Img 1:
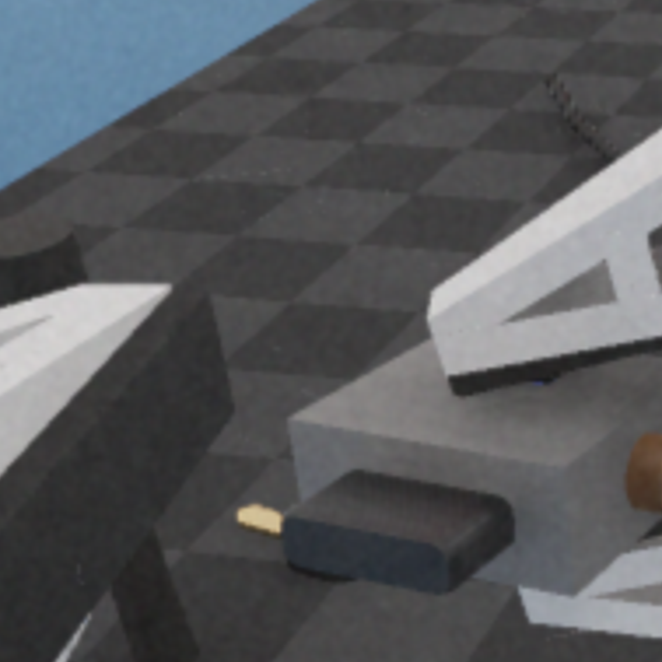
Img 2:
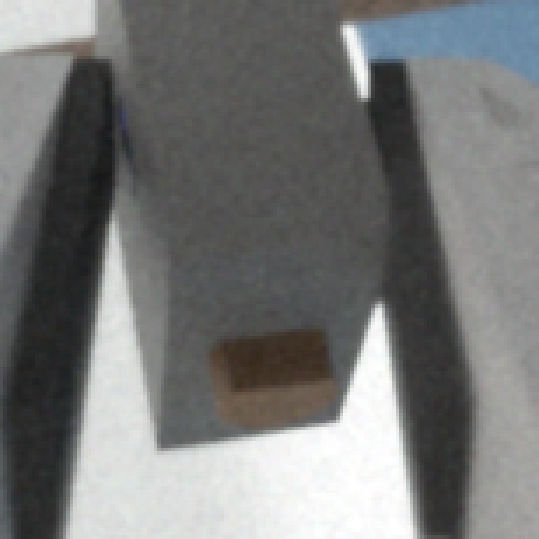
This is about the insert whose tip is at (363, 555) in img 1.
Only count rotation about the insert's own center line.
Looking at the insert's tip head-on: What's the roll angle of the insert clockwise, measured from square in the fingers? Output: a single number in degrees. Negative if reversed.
11
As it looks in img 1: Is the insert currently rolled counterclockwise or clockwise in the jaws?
clockwise
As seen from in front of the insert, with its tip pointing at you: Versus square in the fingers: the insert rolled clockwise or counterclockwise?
clockwise
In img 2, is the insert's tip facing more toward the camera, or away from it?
away
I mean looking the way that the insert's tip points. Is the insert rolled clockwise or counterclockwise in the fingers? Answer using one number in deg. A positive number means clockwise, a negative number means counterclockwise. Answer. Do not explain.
-11
